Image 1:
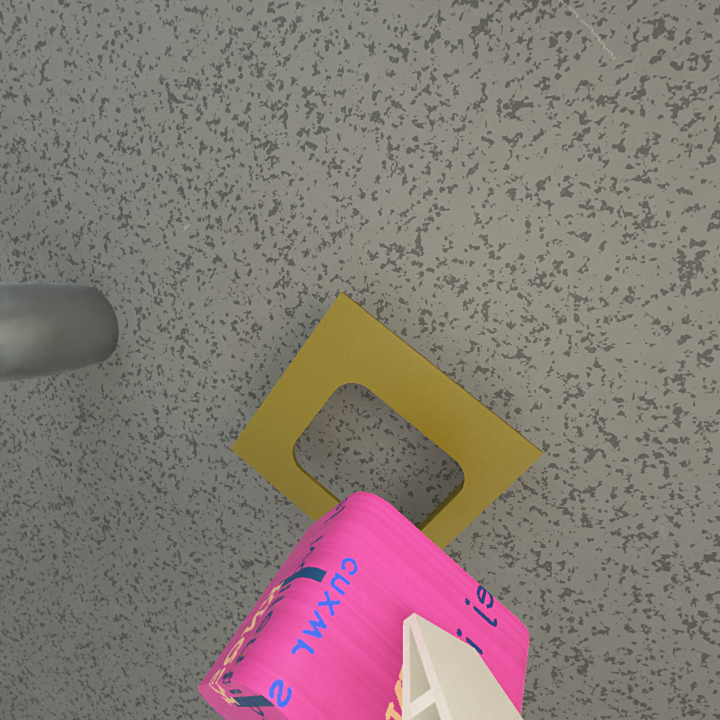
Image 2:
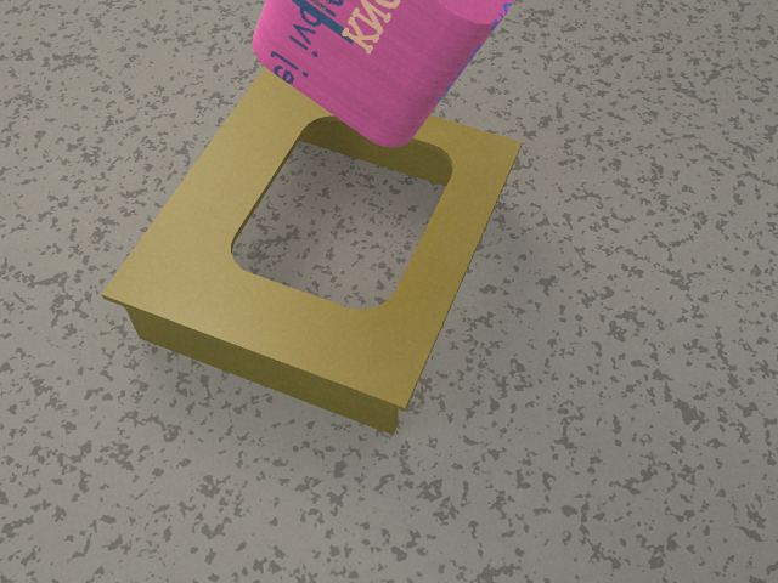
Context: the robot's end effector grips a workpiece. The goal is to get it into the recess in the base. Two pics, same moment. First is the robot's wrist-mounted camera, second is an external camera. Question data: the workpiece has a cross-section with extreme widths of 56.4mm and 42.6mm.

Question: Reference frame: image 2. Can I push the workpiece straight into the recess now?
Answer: No. Tilt the workpiece's back end 21° left and 10° farther from the camera, pivoting on its leading end. Turn it 3° counterclockwise, as seen from its back end. Shift the workpiece 8.7 mm left and 19.7 mm closer to the camera. Then guide it straight in.
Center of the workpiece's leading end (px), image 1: [405, 580]
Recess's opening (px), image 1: [374, 465]
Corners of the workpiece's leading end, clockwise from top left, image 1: [299, 533], [366, 482], [545, 642], [435, 658]
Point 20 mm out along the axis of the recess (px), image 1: [361, 492]
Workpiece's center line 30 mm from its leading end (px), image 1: [354, 705]
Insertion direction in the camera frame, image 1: [0.24, -0.18, 0.95]
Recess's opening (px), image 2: [345, 204]
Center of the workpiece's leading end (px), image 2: [374, 32]
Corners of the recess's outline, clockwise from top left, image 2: [316, 108], [462, 153], [381, 319], [217, 261]
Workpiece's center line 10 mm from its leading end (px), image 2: [390, 4]
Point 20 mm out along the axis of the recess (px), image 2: [342, 153]
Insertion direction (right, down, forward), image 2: [-0.01, 0.55, 0.83]
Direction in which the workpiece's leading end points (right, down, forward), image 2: [-0.38, 0.38, 0.84]
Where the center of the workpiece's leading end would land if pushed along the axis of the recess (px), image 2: [375, 149]
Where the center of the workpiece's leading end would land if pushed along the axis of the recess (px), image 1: [419, 502]
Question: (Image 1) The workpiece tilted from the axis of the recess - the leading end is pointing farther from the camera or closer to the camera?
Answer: Closer
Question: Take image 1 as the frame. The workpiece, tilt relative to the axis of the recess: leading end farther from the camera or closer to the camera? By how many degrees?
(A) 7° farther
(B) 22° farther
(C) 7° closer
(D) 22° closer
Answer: D
